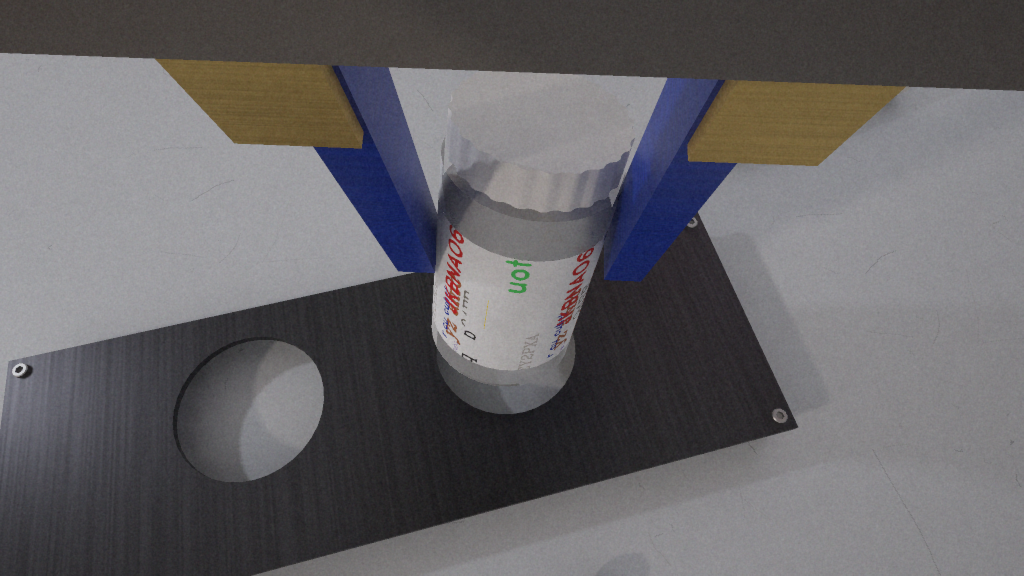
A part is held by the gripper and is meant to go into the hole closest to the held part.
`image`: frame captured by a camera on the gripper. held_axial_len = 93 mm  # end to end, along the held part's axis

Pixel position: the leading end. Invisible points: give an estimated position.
x=500, y=330
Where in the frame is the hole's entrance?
x=505, y=344
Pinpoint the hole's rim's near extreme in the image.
x=506, y=414
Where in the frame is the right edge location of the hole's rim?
x=575, y=343
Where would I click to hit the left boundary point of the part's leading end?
x=437, y=326
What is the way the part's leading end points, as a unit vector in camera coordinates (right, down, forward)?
[-0.13, 0.65, 0.75]
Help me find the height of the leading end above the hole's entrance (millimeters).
11.7 mm
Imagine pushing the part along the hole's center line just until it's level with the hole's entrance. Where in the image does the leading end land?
x=500, y=341
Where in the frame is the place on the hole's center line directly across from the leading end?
x=505, y=333
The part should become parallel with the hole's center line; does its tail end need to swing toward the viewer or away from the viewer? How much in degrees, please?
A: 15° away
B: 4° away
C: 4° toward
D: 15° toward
D
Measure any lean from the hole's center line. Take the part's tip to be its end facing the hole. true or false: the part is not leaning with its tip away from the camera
true
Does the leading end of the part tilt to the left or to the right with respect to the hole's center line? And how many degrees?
left, 7°
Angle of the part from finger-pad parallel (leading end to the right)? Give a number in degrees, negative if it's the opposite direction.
-7
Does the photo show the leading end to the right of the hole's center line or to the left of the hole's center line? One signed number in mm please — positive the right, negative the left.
-2.0
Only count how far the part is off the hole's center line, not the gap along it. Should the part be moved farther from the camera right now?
No
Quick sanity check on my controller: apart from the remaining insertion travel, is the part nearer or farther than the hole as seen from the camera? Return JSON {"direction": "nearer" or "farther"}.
{"direction": "farther"}
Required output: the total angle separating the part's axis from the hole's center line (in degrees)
16°
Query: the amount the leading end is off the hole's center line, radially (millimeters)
2.4 mm
